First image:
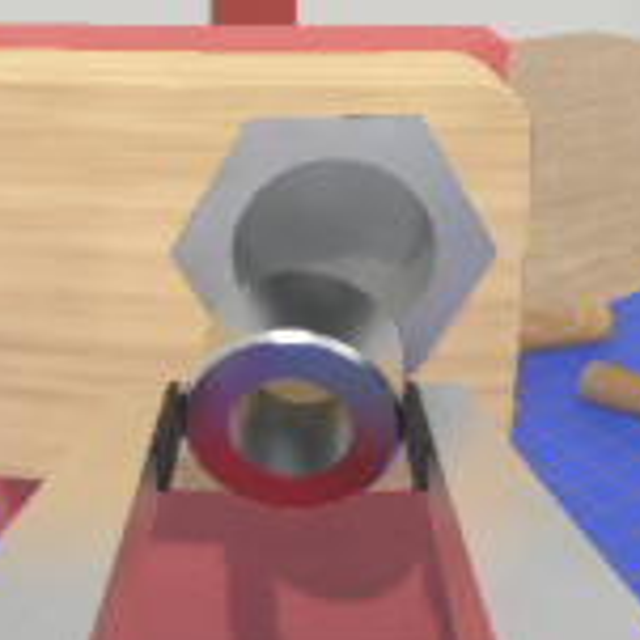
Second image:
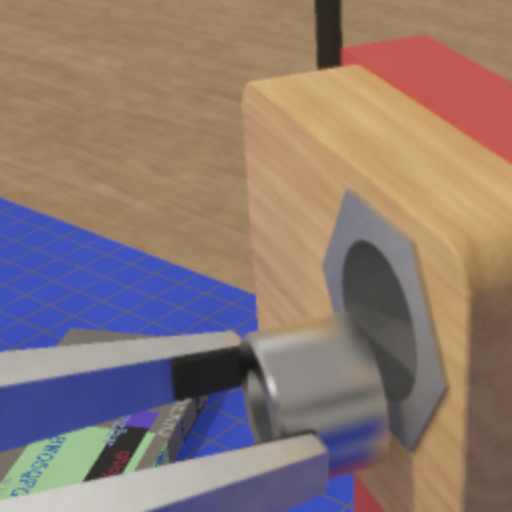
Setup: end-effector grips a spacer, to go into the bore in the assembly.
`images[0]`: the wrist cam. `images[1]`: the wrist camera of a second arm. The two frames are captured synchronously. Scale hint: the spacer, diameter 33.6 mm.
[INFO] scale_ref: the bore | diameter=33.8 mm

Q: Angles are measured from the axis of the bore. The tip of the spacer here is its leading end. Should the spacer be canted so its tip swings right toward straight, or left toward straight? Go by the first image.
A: Left
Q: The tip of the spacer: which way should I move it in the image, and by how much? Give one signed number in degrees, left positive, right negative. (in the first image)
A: 5°
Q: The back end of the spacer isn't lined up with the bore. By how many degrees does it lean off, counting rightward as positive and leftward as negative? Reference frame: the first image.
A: -5°
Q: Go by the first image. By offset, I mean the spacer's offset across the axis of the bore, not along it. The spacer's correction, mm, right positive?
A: 6 mm
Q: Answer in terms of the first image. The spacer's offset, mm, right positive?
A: -6 mm
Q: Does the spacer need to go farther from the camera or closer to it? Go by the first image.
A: Closer to the camera, by 18 mm.
